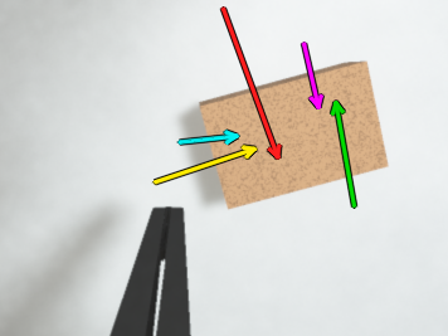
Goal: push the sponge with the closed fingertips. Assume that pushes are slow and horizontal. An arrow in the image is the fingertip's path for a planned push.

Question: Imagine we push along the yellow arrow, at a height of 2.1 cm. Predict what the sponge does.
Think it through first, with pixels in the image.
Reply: The push goes from [155, 182] to [254, 148].
In the image, it goes mostly right.
The center of mass is at [289, 132]. Projected to the push's height, it's at [293, 135].
The push's line passes through the center of mass.
Pushing right, through the center of mass, slides it with almost no turn.
Answer: It slides along with almost no turn.
